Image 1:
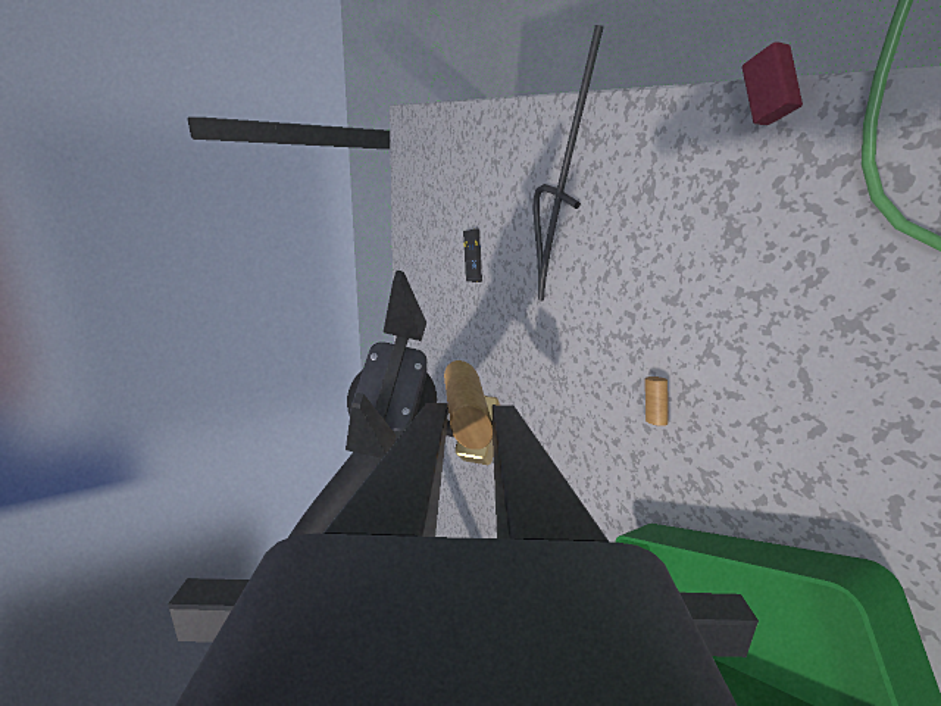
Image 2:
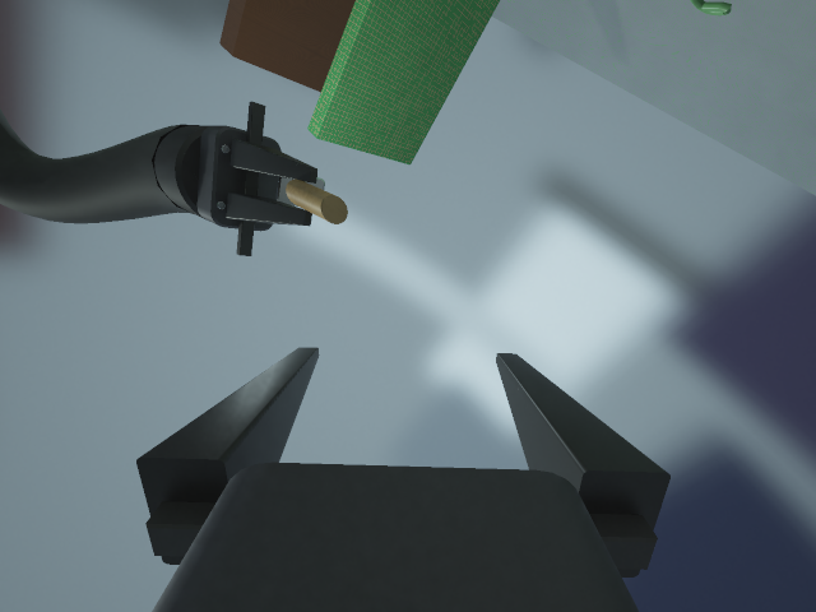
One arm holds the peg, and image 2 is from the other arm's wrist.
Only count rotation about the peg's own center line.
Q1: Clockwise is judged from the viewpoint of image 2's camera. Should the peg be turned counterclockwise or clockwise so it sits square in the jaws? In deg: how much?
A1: 25.5° counterclockwise

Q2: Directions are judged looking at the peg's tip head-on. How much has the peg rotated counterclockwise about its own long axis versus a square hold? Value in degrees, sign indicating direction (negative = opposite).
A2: -25.5

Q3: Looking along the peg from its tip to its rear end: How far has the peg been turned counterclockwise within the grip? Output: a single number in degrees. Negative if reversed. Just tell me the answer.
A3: -25.5

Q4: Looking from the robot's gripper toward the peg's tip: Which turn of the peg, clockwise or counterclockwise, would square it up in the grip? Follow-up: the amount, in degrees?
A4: 25.5° clockwise
